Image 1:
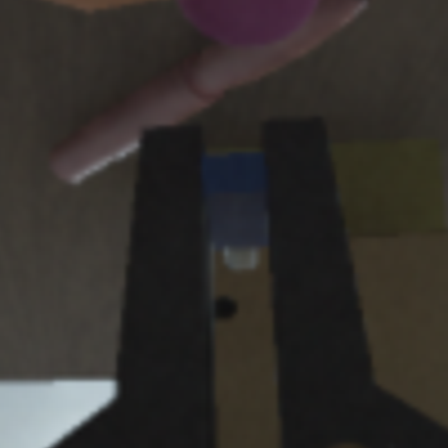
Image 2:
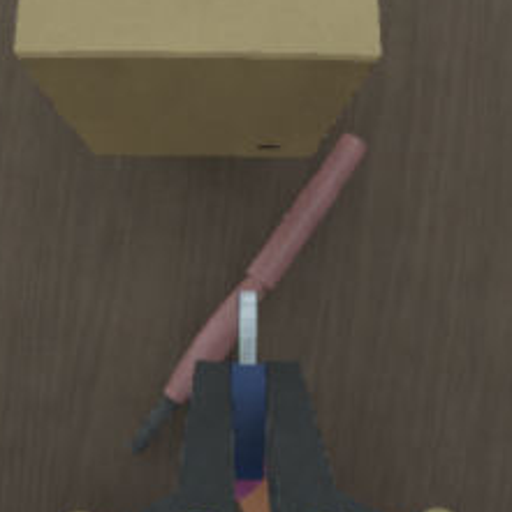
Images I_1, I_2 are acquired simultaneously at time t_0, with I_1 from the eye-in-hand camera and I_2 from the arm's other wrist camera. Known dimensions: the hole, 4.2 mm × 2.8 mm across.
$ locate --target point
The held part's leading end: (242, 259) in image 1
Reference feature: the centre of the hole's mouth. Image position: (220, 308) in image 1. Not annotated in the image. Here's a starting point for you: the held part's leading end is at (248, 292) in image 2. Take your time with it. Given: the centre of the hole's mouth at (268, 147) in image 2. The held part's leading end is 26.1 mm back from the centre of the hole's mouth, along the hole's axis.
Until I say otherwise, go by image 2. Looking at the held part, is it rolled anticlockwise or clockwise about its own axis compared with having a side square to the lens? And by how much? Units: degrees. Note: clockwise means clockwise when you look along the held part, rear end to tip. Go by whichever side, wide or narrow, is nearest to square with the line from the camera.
Hard to tell from this view: somewhere between 38° clockwise and 12° anticlockwise. A closer look or another angle would help.

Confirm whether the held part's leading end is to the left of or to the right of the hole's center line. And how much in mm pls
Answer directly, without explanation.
3.5 mm left

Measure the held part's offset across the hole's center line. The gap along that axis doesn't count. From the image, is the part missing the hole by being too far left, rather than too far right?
Yes

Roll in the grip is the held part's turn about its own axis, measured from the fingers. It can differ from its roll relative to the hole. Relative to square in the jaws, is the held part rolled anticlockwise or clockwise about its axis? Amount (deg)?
Can't tell exactly from this view: somewhere between 31° clockwise and 7° anticlockwise. I'd look again from closer, or from another side.

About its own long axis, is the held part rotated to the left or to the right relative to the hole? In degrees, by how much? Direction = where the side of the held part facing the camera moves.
Hard to tell from this view: somewhere between 31° left and 7° right. I'd look again from closer, or from another side.

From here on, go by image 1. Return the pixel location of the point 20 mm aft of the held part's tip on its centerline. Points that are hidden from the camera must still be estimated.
(237, 212)

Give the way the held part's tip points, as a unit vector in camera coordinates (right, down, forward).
[0.05, 0.21, 0.98]

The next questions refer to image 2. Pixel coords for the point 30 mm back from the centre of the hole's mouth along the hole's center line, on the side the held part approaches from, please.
(268, 314)

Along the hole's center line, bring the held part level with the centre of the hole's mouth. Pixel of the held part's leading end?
(249, 147)

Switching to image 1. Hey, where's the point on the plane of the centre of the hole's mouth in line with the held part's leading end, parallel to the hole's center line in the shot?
(246, 306)
